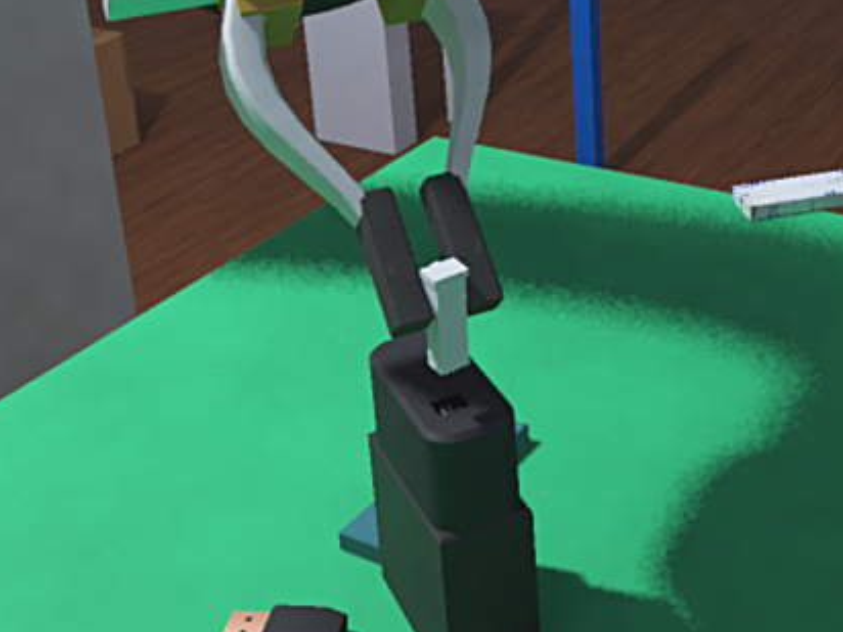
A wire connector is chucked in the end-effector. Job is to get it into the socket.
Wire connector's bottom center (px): (449, 364)
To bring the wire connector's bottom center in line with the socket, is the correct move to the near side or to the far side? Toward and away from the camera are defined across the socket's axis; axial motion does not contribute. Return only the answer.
Far side
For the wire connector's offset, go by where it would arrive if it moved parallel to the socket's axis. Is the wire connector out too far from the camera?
No
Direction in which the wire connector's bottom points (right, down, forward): [0.00, 0.93, 0.37]
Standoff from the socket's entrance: 13.6 mm
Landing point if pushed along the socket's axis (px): (452, 409)
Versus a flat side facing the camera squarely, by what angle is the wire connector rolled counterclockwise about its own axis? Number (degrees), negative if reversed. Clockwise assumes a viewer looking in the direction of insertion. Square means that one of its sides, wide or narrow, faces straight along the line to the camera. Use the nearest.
30
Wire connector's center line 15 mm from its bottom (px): (446, 315)
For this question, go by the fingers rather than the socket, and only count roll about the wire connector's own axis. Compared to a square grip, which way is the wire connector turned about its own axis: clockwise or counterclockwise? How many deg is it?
Counterclockwise, 9°
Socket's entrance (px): (449, 404)
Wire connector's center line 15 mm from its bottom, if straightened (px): (445, 314)
